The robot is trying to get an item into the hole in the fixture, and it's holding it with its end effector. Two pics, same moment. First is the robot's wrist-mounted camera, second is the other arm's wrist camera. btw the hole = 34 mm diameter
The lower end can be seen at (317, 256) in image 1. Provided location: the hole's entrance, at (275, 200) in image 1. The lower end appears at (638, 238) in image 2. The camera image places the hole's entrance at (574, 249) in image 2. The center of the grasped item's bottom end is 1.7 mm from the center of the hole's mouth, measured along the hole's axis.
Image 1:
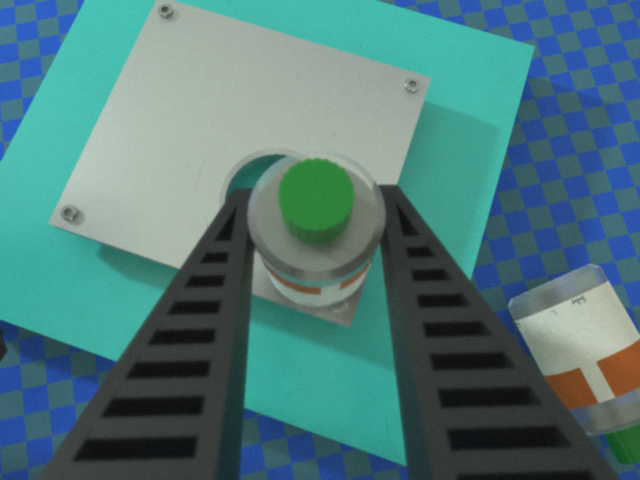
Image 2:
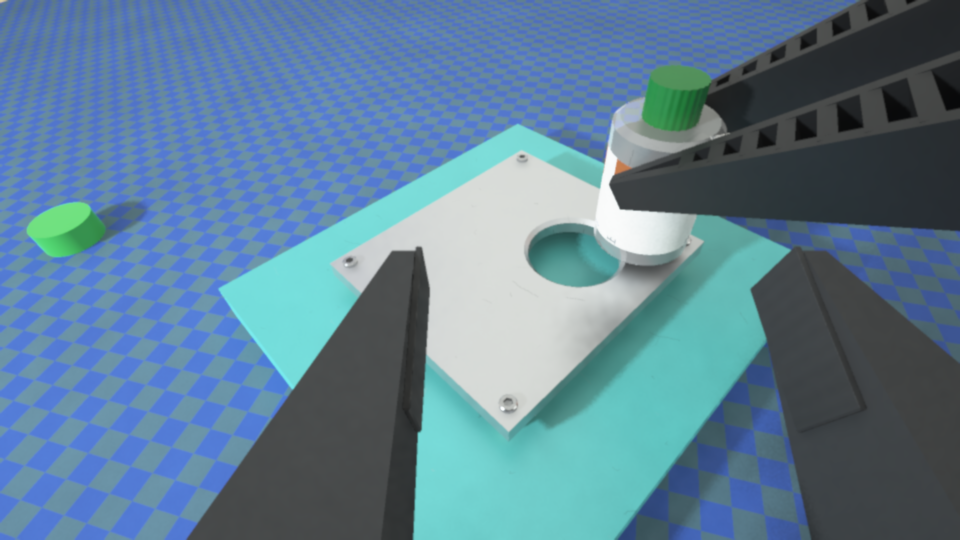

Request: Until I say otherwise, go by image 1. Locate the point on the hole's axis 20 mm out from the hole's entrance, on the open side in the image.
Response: (269, 178)

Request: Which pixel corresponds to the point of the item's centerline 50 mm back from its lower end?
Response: (316, 208)

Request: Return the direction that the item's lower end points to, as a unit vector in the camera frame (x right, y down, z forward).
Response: [0.00, 0.25, 0.97]

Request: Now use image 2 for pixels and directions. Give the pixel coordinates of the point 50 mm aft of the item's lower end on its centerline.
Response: (671, 110)

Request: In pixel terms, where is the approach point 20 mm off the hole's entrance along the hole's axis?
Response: (580, 206)

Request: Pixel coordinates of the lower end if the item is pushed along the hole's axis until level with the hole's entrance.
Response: (637, 241)

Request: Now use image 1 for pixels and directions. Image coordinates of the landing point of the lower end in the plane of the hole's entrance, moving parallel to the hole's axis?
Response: (317, 257)

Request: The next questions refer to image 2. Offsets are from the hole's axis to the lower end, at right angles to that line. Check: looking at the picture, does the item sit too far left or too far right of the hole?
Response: Too far right

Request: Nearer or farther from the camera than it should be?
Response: farther

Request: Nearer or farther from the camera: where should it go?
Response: nearer

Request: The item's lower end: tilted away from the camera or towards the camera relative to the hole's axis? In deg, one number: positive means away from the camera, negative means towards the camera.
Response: -0.2

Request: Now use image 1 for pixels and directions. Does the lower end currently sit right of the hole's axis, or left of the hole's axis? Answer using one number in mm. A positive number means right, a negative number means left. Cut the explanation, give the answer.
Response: 10.4

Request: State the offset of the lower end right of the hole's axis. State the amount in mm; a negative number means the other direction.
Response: 10.4
